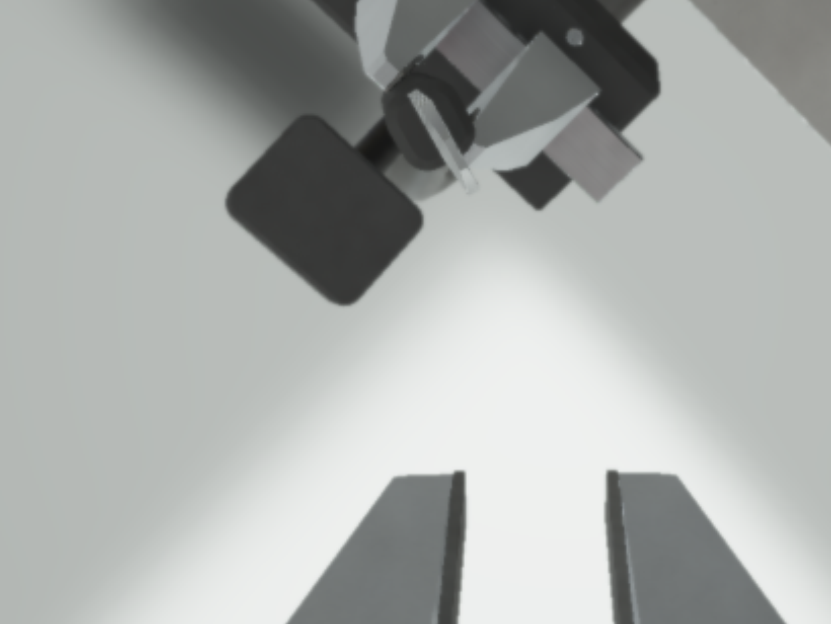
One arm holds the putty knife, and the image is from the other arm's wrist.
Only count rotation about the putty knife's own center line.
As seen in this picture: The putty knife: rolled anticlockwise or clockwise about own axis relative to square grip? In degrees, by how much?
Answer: clockwise, 18 degrees
